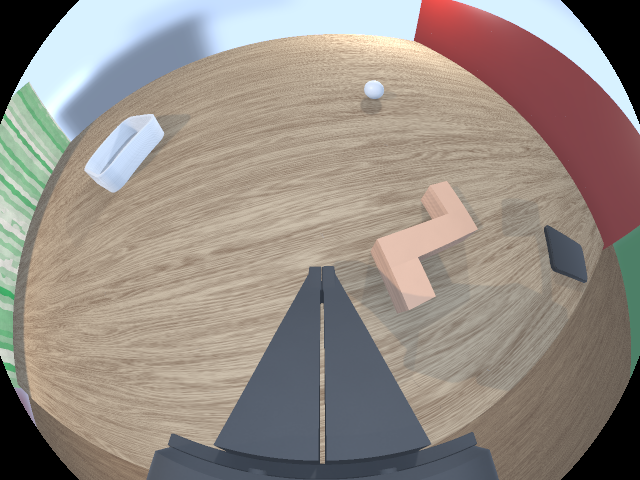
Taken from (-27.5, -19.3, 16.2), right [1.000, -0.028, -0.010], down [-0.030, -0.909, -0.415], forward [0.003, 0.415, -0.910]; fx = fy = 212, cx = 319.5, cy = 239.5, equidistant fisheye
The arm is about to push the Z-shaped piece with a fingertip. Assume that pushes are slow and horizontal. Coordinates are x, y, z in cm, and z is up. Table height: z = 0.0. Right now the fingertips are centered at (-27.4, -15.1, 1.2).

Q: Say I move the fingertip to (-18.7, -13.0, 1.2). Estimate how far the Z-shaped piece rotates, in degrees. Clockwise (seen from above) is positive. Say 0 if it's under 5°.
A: 0

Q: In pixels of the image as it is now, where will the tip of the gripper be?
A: (424, 242)
